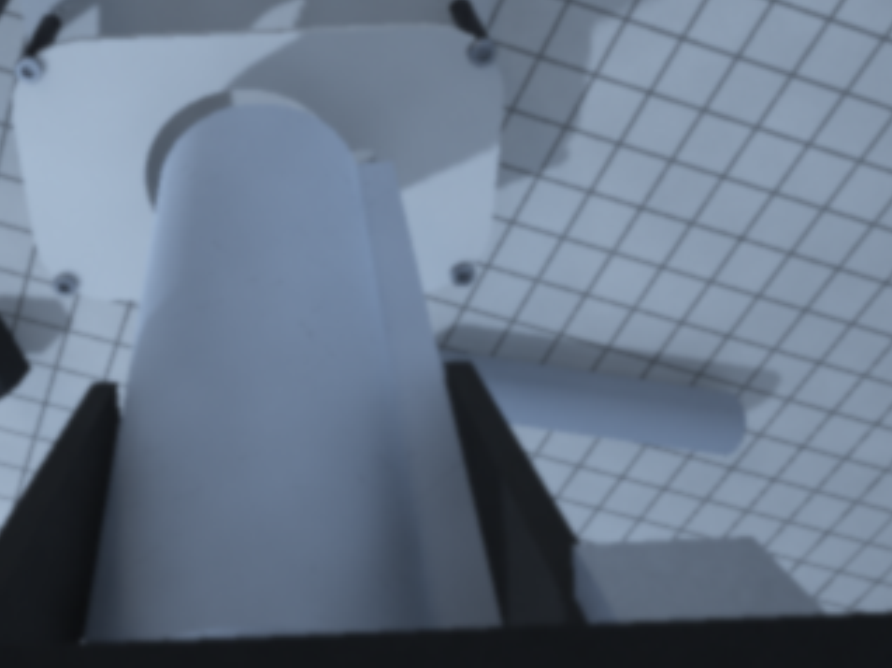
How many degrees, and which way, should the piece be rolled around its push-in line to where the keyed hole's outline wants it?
3° clockwise.

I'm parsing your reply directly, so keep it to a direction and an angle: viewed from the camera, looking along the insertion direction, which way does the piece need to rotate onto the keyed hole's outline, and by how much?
clockwise 3°

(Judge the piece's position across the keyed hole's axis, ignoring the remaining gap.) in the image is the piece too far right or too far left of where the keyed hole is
too far right

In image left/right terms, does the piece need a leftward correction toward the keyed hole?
Yes

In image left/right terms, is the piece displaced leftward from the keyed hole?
No

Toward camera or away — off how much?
4 mm toward the camera.

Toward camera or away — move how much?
4 mm away from the camera.
